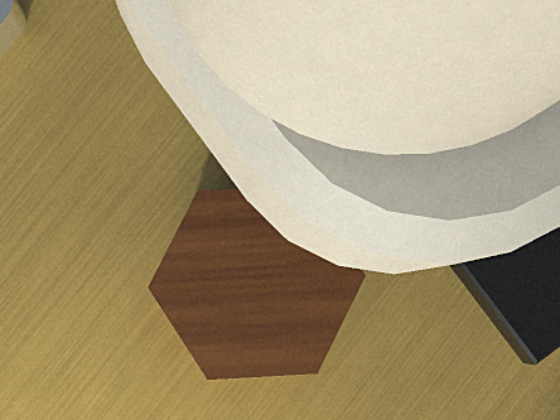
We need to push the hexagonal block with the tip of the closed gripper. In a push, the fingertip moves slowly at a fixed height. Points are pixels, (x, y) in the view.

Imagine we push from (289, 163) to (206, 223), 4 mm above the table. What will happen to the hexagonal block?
It slides, and turns counterclockwise by about 25° (seen from above).
